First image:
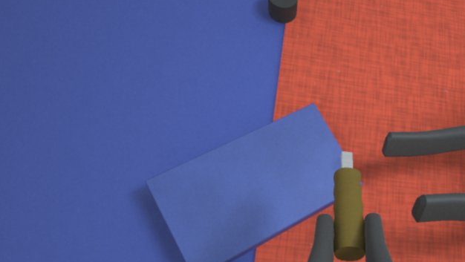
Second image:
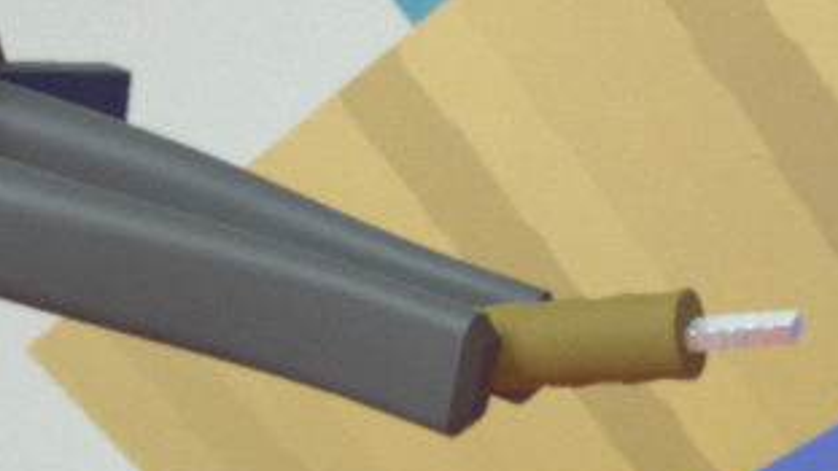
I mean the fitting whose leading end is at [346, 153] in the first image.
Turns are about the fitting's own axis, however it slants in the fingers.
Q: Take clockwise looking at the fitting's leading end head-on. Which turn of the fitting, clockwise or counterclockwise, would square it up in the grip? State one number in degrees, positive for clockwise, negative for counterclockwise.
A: 13
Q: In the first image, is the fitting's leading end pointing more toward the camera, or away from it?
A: away
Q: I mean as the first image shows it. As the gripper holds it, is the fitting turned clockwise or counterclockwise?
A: clockwise
